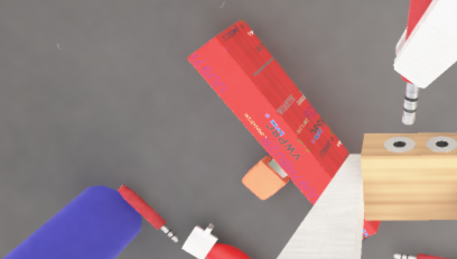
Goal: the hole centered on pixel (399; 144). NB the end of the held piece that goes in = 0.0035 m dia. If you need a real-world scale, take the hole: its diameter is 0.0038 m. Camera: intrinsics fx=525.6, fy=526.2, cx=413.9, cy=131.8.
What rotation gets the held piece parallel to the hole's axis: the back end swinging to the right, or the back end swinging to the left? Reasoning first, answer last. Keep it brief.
Tip at (408, 122)
30 mm back along its center line: (422, 19)
If it were straight, that would be at (406, 14)
The difference has a component of 15.8 px to the right
At about 4.09 px/mm, that's 15.8 / 4.09 = 3.9 mm
Its back end leans asin(3.9 / 30) = 7° that way, so its tip points to the left
Answer: left
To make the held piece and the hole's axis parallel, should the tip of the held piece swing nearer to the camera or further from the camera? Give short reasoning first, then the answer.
Tip at (408, 122)
30 mm back along its center line: (422, 19)
If it were straight, that would be at (406, 14)
The difference has a component of 3.2 px nearer to the camera
At about 1.19 px/mm, that's 3.2 / 1.19 = 2.7 mm
Its back end leans asin(2.7 / 30) = 5° that way, so its tip points further from the camera
Answer: nearer
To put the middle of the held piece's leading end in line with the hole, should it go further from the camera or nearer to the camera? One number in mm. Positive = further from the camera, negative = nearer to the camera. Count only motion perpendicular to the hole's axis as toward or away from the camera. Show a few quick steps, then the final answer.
Tip at (408, 122), hole at (399, 144)
Gap along the axis ≈ 10.4 mm
Pushed straight in, it lands at (408, 155)
Its miss has a component of 10.8 px nearer to the camera
Scale that way ≈ 1.77 px/mm
Offset = 10.8 / 1.77 = 6.1 mm
Answer: 6.1
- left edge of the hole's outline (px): (393, 144)
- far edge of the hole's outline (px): (399, 141)
